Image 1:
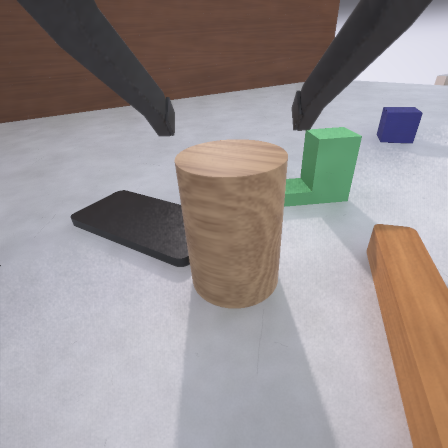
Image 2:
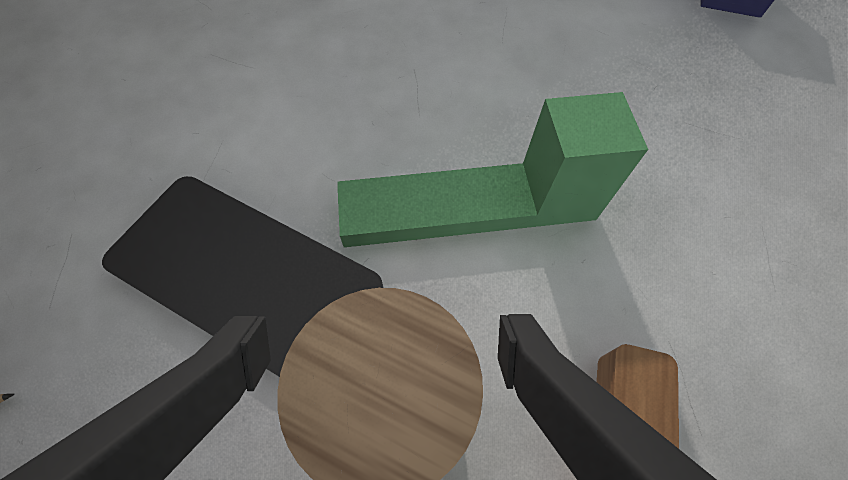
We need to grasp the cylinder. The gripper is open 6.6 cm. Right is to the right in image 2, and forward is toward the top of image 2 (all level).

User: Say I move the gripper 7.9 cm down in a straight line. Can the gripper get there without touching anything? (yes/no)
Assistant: no
